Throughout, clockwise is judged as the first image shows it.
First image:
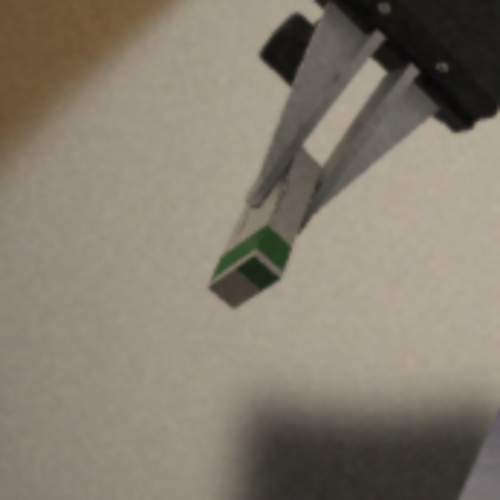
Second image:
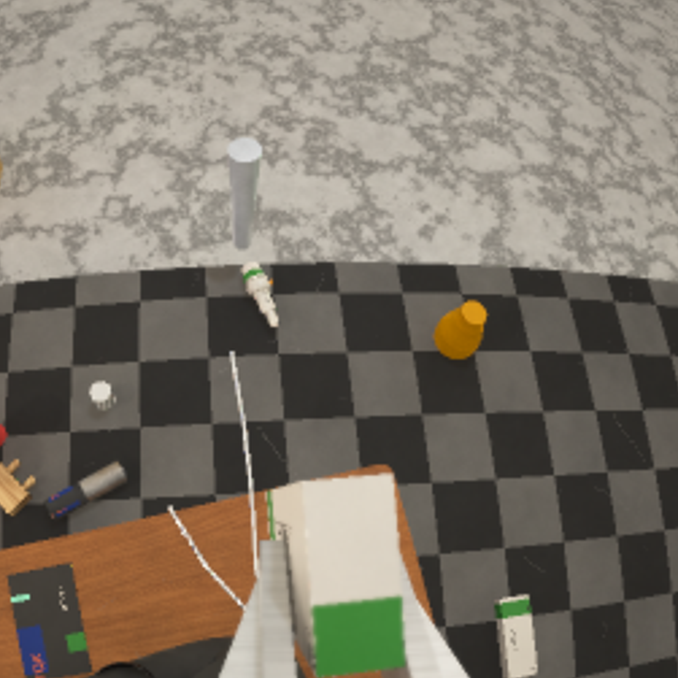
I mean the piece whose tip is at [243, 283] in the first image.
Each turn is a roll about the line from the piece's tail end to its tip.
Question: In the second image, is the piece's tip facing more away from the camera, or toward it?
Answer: away
